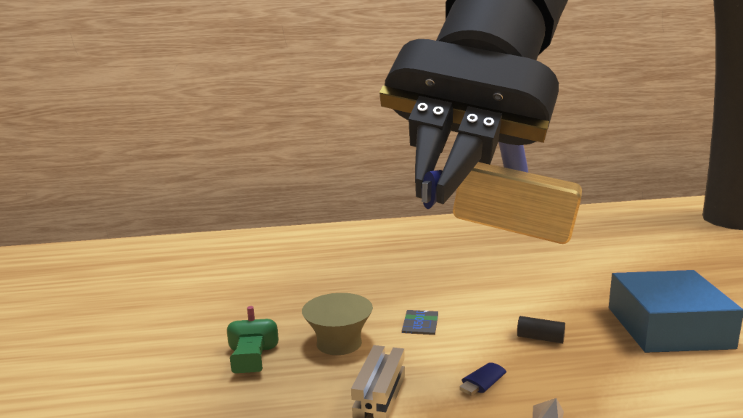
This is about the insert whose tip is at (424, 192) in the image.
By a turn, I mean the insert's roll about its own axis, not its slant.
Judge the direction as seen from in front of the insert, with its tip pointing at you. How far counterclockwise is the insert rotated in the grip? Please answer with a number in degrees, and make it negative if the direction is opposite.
11

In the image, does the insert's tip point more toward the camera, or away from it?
Toward
